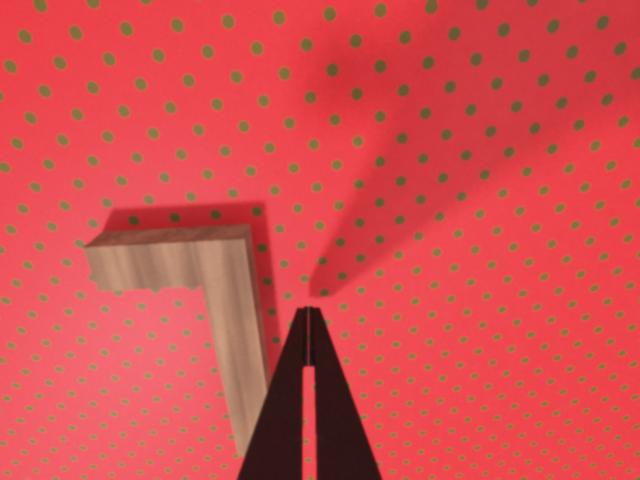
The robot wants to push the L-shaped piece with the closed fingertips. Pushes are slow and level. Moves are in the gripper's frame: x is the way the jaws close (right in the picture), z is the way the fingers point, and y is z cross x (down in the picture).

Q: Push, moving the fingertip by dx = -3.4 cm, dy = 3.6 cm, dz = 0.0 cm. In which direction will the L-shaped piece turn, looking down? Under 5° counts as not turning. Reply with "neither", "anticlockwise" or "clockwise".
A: clockwise

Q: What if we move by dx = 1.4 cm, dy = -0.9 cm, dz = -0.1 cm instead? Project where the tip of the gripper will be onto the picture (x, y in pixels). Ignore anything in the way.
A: (346, 294)

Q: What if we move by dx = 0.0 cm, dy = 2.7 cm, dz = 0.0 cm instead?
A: (308, 368)

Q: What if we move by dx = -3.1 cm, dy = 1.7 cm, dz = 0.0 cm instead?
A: (230, 348)
